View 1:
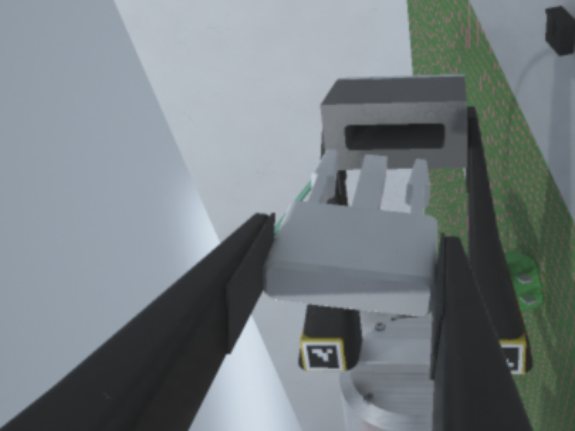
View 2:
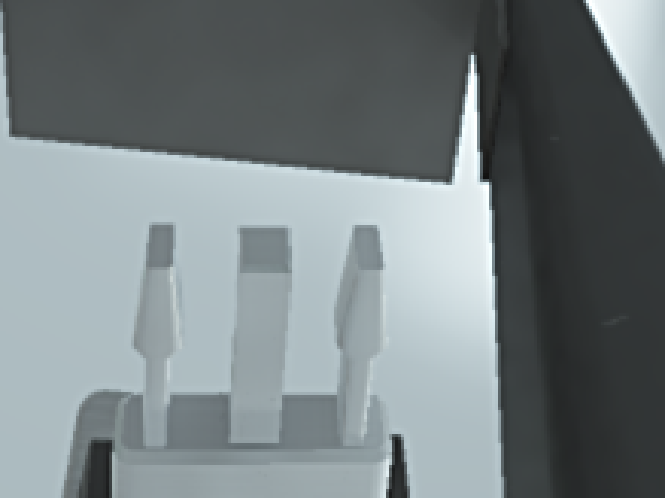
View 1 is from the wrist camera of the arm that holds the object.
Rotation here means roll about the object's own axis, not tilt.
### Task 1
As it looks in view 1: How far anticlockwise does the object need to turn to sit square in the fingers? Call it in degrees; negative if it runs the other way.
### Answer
0
